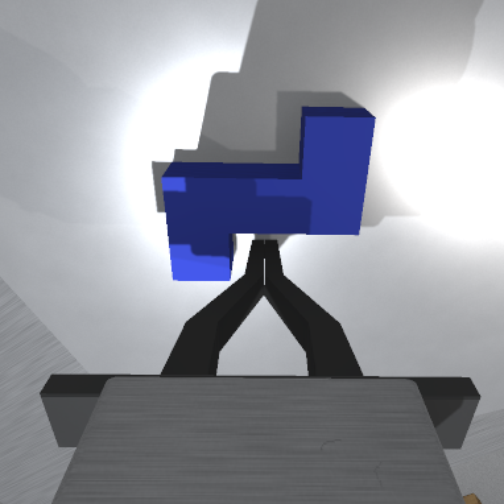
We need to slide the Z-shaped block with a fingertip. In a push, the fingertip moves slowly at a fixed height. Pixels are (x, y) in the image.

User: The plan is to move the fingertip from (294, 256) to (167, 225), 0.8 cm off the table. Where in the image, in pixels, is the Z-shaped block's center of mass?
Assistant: (264, 198)

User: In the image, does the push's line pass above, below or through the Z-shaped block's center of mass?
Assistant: Below it

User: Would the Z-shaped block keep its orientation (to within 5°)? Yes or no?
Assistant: No
